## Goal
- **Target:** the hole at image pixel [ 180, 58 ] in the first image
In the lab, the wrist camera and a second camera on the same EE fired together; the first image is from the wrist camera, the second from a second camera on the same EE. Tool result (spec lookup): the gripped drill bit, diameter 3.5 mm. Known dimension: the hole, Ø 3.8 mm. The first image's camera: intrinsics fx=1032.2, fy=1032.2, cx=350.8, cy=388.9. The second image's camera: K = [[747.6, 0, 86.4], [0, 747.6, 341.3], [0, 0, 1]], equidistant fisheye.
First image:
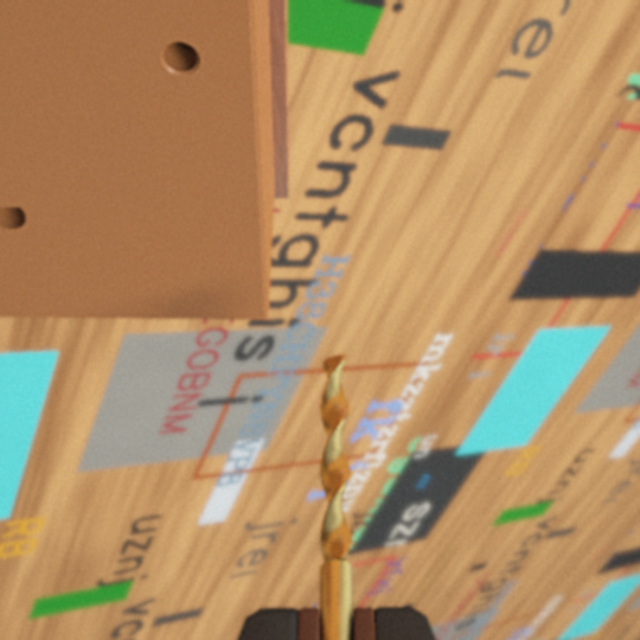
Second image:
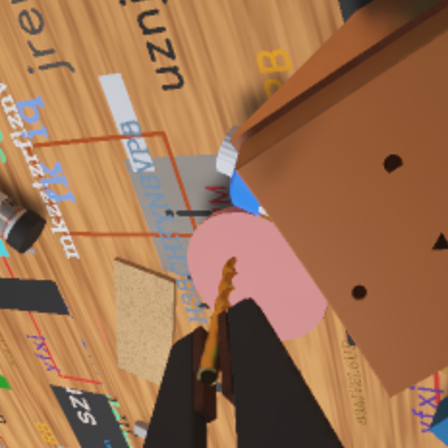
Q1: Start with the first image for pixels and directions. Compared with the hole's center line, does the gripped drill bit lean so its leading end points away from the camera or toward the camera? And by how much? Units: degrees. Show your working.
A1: Leading end at (334, 359)
30 mm back along its center line: (336, 578)
If it were straight, that would be at (336, 578)
The difference has a component of 0.0 px toward the camera
At about 4.6 px/mm, that's 0.0 / 4.6 = 0.0 mm
Its rear end leans asin(0.0 / 30) = 0° that way
Final answer: 0°
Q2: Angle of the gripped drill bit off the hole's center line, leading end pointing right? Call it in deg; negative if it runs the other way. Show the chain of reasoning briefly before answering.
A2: Leading end at (334, 359)
30 mm back along its center line: (336, 578)
If it were straight, that would be at (336, 578)
The difference has a component of 0.0 px left
At about 9.44 px/mm, that's 0.0 / 9.44 = 0.0 mm
Its rear end leans asin(0.0 / 30) = 0° that way
Final answer: 0
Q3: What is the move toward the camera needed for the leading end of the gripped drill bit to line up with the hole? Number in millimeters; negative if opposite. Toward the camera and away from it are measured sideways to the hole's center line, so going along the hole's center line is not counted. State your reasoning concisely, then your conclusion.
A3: The first image: leading end at (334, 359), hole at (180, 58)
The second image: leading end at (231, 263), hole at (359, 292)
Let g be the gap along the axis, d the offset away from the first image's camera, and s the offset to the right in the first image
s ≈ 20.0 mm
In the first image it looks 31.2 mm out along the axis: 0.57 g + 0.81 d - 0.12 s = 31.2
In the second image it looks -12.1 mm out along the axis: 0.4 g - 0.88 d + 0.25 s = -12.1
Solving: g = 19.0 mm, d = 28.1 mm
Final answer: +28.1
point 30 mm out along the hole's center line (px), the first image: (152, 246)
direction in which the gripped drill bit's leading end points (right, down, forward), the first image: [-0.01, -0.78, 0.62]
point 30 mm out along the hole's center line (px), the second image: (370, 347)
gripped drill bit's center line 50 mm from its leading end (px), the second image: (209, 371)
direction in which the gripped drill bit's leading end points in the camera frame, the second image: [0.25, -0.45, 0.86]
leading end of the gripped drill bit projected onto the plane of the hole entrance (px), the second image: (237, 235)
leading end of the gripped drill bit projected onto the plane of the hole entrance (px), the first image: (334, 252)
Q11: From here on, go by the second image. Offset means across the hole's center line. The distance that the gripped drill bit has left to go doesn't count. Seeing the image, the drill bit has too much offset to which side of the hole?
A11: The left
